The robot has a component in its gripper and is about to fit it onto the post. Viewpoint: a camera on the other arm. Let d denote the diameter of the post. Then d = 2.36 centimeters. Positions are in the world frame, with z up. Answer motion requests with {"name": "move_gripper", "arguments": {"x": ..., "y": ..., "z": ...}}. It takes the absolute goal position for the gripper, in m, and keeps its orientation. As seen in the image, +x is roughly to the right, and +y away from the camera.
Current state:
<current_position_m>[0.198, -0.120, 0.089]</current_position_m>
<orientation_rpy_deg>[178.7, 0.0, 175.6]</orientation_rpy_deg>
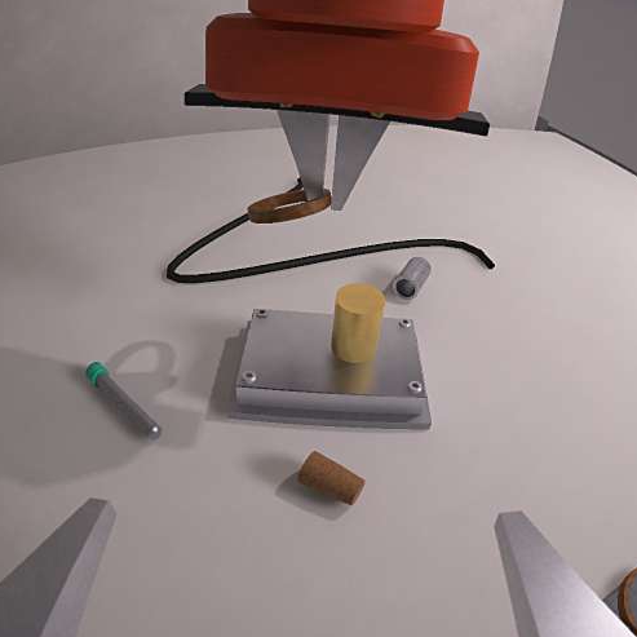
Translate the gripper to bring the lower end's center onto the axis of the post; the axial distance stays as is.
{"name": "move_gripper", "arguments": {"x": 0.234, "y": -0.138, "z": 0.089}}
